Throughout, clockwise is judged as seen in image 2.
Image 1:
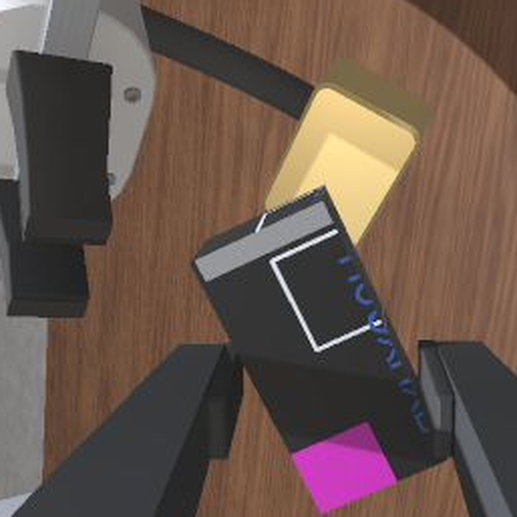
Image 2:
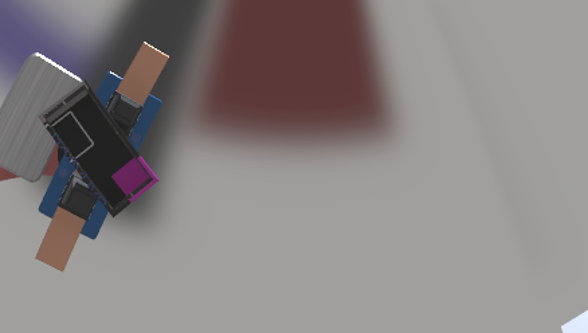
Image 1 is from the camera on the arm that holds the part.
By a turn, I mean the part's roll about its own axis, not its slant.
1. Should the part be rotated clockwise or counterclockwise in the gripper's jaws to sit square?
Counterclockwise

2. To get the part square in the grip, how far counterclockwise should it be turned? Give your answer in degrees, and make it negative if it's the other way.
25
